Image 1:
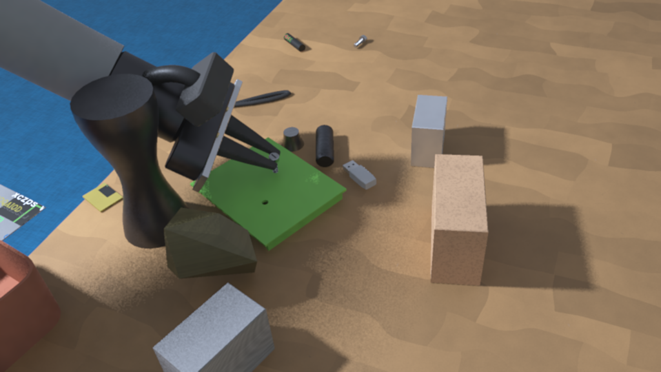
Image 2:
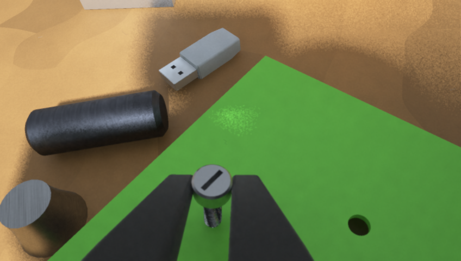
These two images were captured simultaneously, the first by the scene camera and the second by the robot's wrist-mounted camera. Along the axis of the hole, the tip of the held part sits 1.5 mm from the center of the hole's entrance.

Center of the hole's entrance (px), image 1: (265, 202)
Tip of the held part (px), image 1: (275, 171)
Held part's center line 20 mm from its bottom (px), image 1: (273, 156)
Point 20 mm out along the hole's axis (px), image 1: (261, 185)
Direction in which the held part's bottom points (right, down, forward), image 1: [0.00, 0.64, 0.77]
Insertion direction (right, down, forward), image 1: [0.06, 0.74, 0.68]
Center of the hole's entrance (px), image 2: (359, 225)
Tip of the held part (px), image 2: (212, 219)
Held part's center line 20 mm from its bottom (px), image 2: (212, 182)
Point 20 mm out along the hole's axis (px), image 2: (379, 193)
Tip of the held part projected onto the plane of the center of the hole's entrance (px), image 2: (213, 221)
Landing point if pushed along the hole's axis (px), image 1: (275, 172)

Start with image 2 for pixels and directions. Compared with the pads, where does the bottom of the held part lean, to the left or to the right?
Left

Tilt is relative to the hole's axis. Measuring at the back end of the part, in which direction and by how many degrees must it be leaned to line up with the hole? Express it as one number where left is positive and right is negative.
+7°

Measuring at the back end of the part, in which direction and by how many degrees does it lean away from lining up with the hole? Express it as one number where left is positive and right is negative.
-7°

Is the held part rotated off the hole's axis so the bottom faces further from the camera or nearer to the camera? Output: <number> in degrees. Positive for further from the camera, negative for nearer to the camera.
-6
